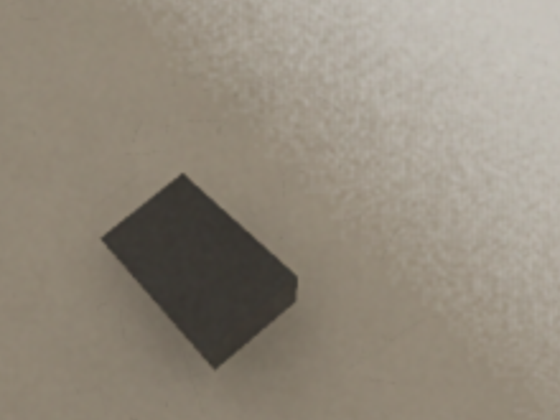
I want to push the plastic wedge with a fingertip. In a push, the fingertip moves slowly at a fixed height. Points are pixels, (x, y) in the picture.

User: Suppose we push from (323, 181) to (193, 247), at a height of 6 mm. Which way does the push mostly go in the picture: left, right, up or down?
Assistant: left

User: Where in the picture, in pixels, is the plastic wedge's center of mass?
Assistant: (211, 279)

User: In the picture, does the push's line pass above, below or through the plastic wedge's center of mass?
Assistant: Above it

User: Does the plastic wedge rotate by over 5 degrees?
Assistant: Yes.
